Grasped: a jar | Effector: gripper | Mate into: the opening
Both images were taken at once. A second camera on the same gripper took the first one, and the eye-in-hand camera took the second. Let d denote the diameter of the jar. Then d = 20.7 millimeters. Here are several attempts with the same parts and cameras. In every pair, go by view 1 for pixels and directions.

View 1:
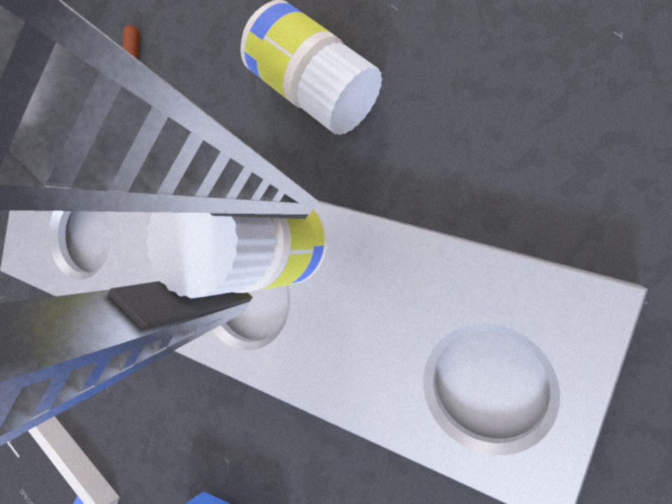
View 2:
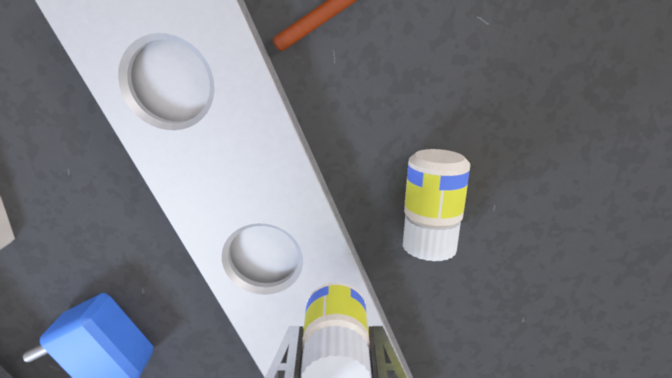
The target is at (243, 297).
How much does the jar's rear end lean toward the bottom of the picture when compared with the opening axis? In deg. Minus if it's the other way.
0
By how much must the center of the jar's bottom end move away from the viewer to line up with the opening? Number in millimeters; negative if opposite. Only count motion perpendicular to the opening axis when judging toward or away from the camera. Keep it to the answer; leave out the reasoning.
26
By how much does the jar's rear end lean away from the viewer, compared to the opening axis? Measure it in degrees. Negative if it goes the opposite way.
0

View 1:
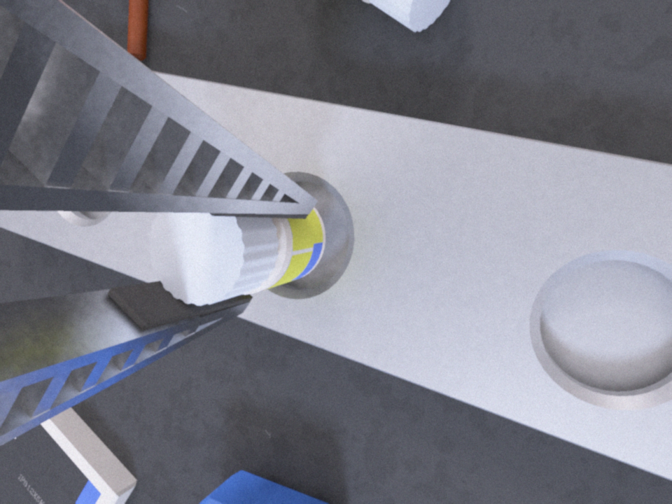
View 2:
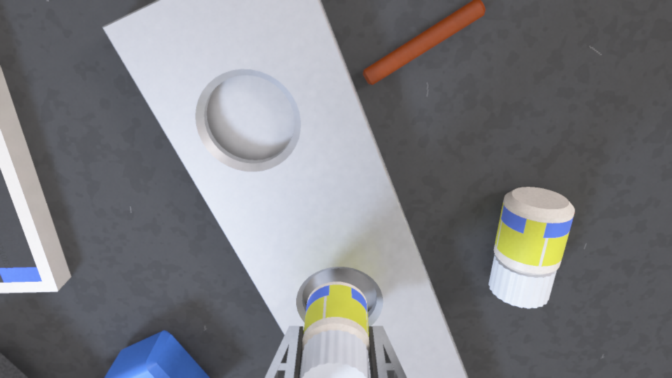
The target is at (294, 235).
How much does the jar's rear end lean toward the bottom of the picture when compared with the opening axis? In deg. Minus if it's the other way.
2
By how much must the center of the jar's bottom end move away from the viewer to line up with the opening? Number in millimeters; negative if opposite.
-1
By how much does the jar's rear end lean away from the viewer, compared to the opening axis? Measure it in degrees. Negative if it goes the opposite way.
-1
